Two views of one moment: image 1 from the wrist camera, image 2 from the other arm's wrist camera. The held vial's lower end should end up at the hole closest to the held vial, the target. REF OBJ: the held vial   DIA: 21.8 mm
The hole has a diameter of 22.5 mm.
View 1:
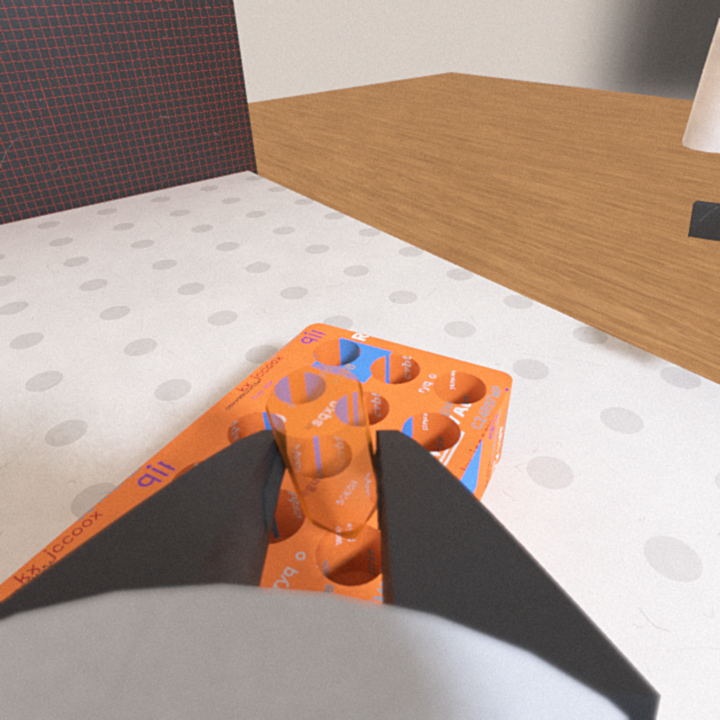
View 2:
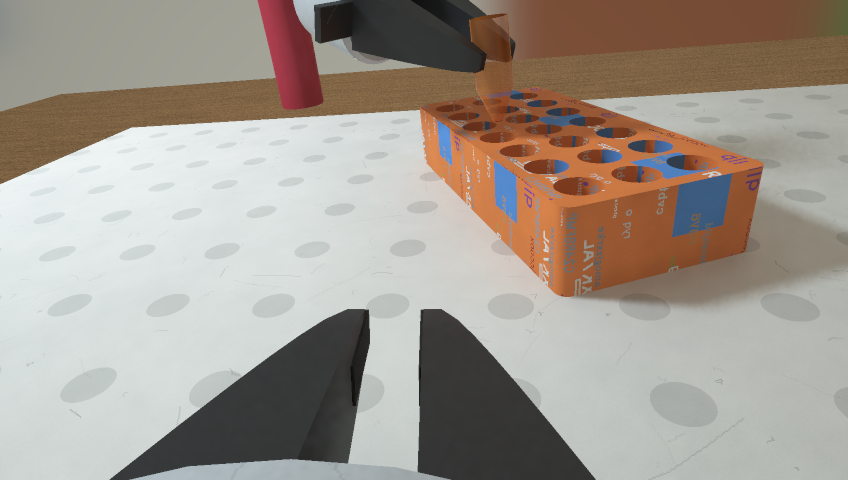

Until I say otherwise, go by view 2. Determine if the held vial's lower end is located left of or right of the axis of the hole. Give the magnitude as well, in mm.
right, 0.2 mm

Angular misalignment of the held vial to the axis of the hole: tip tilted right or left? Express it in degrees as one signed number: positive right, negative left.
4

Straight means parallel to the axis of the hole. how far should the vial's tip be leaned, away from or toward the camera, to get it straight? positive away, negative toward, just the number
+10°

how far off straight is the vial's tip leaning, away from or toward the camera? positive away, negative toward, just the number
-10°
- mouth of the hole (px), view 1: [352, 552]
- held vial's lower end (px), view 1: [351, 531]
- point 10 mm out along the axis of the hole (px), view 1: [351, 531]
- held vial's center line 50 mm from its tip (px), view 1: [320, 422]
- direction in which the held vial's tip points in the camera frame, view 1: [0.13, 0.72, 0.68]
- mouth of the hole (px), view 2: [498, 137]
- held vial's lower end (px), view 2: [498, 121]
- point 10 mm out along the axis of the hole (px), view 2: [497, 121]
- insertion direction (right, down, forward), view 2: [0.09, 0.89, 0.45]
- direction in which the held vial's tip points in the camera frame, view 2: [0.14, 0.95, 0.29]
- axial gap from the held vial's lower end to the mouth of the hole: 9.8 mm
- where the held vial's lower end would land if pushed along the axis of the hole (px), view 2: [498, 137]
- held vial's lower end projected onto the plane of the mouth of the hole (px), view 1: [352, 551]

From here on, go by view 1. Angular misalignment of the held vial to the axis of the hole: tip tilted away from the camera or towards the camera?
away

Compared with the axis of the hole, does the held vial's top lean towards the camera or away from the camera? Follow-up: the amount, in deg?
towards, 8°
